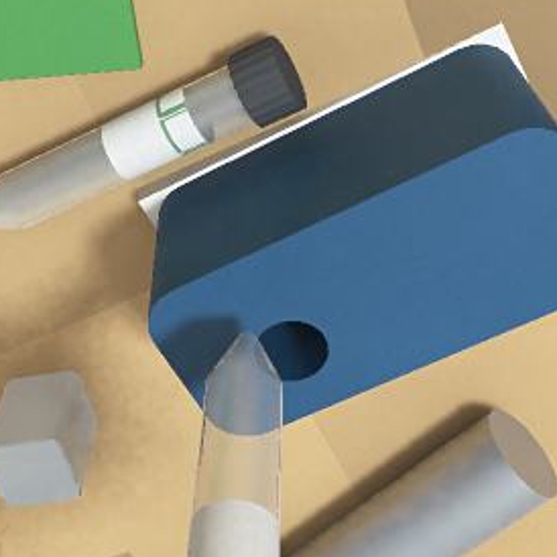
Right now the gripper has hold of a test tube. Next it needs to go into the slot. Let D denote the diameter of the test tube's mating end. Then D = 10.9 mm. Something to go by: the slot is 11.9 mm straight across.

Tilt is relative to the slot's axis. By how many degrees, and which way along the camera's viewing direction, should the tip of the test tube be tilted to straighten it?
7° away from the camera

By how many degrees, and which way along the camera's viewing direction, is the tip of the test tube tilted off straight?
7° toward the camera

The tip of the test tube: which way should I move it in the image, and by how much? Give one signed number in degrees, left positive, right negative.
5°

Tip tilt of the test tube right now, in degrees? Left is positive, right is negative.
-5°

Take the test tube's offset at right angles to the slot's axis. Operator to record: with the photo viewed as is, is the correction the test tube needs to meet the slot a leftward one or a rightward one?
Rightward

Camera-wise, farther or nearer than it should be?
Nearer
